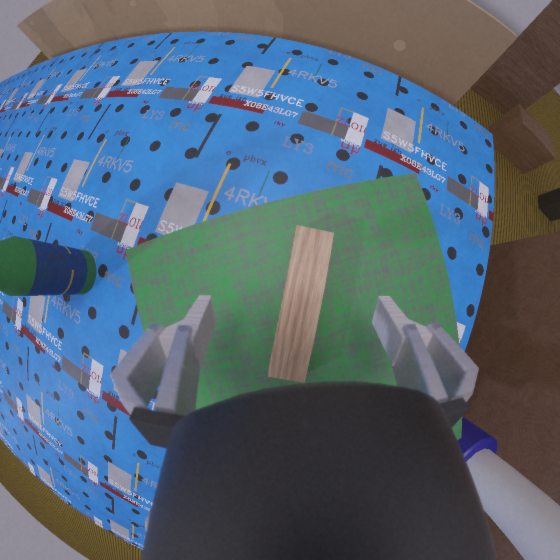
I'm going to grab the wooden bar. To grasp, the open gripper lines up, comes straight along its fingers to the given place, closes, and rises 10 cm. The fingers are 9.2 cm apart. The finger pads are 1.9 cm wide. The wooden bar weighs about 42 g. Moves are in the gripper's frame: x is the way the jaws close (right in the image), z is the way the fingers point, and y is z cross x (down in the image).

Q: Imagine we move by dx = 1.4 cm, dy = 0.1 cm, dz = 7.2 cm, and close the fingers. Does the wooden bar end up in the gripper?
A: Yes

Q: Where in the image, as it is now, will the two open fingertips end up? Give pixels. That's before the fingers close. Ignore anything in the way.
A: [251, 258] and [361, 260]

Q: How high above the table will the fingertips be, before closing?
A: 0.9 cm

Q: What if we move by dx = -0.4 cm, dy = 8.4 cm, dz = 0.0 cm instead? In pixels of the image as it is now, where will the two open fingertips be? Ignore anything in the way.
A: [226, 396] and [344, 396]

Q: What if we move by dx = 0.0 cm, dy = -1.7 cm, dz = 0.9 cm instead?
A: [213, 276] and [375, 277]

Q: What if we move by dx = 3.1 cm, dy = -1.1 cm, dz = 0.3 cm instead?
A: [267, 290] and [421, 290]

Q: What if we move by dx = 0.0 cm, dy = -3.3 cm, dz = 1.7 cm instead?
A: [214, 244] and [375, 246]
